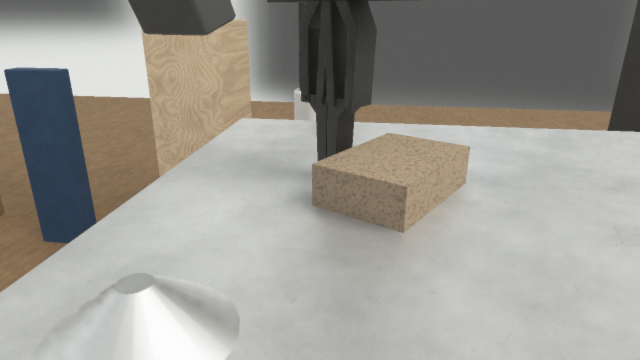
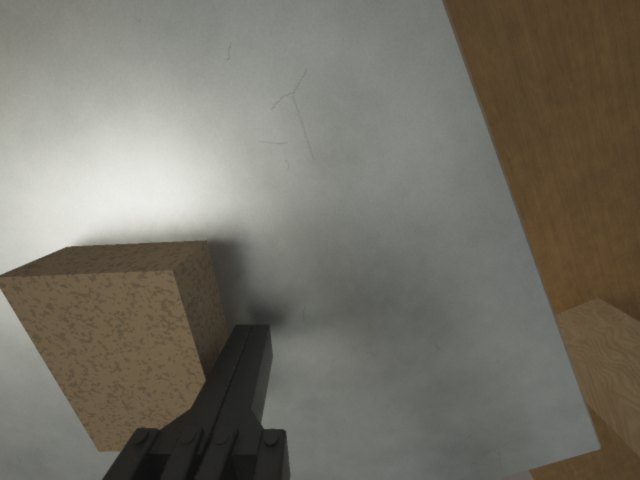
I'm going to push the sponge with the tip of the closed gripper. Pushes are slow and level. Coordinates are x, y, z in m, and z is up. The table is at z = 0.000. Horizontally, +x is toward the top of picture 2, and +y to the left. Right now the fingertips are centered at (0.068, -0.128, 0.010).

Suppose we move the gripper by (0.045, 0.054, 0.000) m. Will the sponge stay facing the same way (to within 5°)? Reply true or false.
false
